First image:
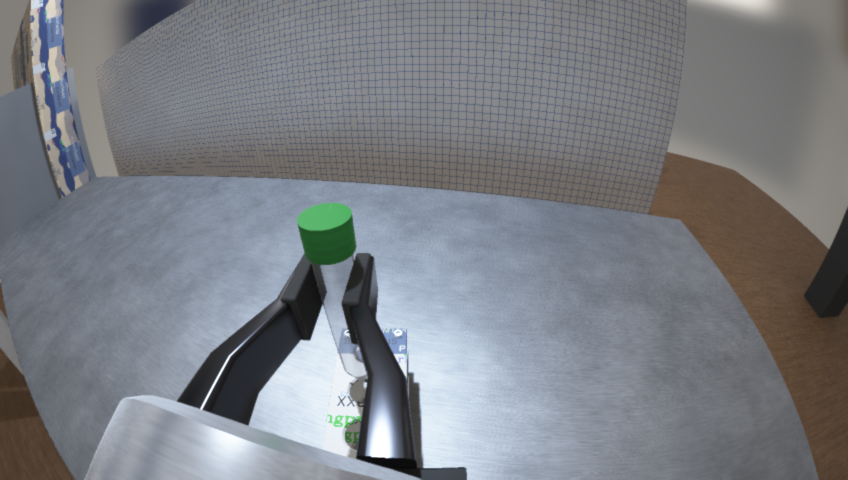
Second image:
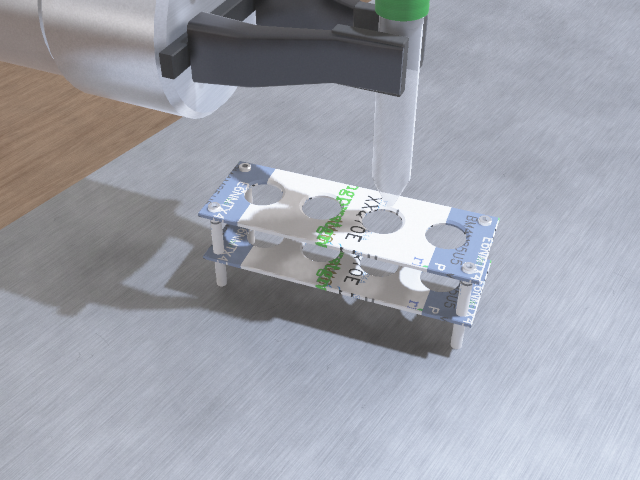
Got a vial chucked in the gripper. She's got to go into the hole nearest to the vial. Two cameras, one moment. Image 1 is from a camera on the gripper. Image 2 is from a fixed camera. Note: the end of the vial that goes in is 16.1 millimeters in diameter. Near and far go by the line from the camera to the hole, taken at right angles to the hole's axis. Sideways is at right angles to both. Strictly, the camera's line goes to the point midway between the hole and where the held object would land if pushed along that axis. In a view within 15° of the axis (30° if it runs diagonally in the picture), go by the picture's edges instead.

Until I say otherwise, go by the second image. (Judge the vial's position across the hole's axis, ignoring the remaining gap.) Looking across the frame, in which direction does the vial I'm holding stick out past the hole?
To the right.
